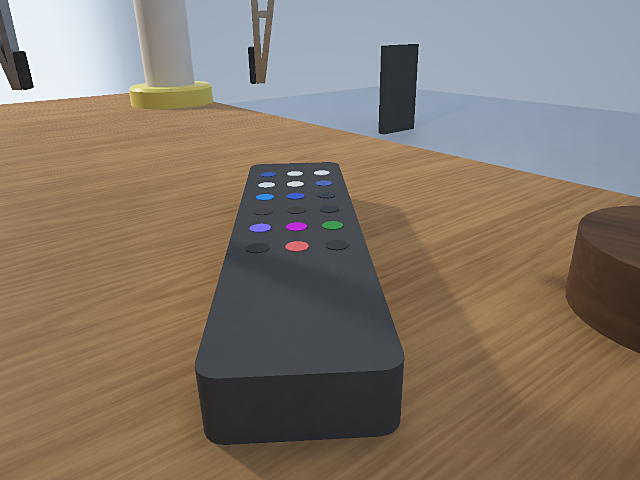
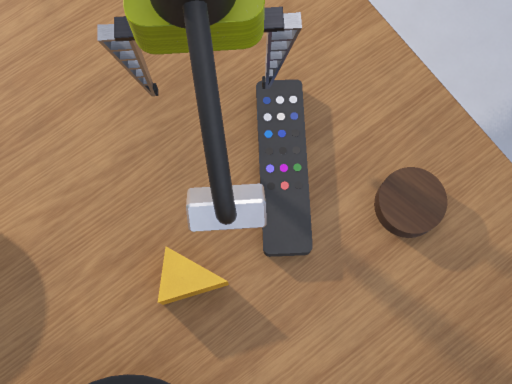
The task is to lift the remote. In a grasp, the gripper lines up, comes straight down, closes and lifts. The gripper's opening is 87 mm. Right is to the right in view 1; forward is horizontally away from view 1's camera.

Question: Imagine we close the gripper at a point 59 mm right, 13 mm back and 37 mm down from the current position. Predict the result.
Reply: The fingers miss it, and close on air.
